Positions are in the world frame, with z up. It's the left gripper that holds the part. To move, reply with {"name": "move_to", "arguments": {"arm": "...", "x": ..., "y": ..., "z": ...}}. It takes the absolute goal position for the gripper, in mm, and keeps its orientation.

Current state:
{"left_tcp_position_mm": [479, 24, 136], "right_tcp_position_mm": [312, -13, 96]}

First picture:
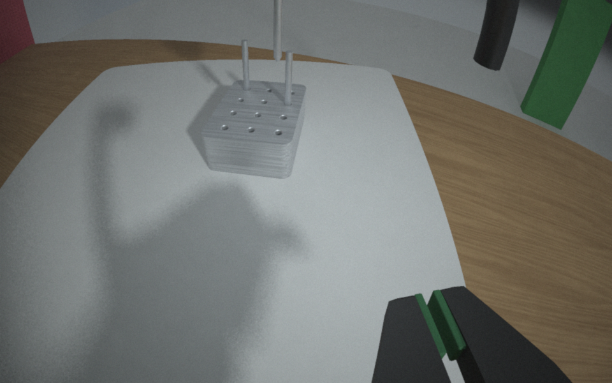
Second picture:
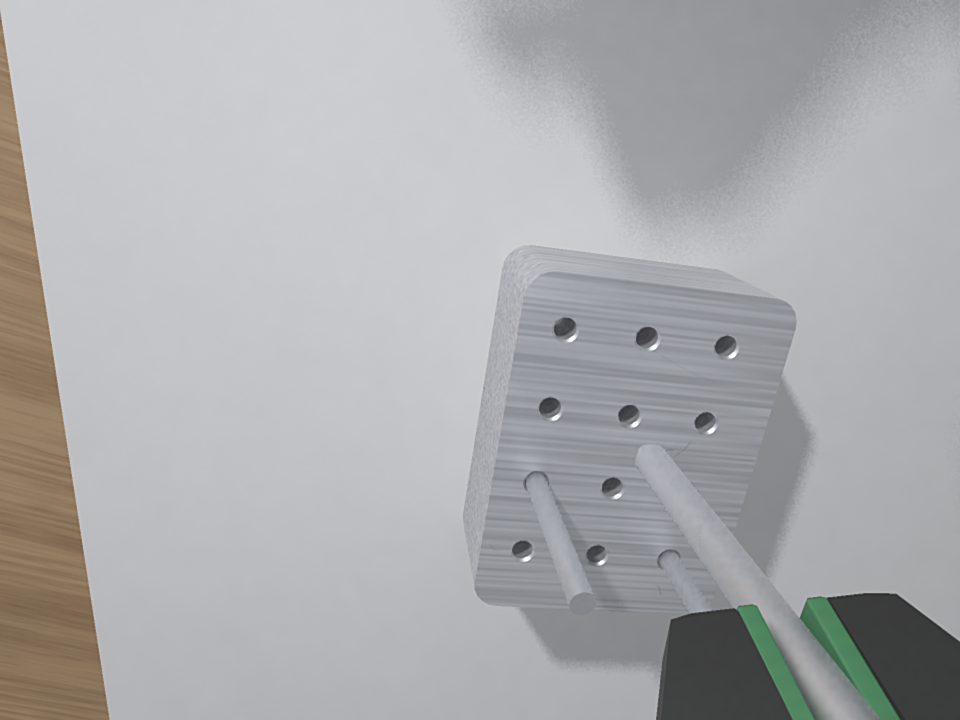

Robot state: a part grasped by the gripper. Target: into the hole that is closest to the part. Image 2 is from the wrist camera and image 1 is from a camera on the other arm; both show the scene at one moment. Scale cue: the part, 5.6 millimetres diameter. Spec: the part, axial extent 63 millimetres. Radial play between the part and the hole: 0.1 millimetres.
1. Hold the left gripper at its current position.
{"name": "move_to", "arguments": {"arm": "left", "x": 479, "y": 24, "z": 136}}
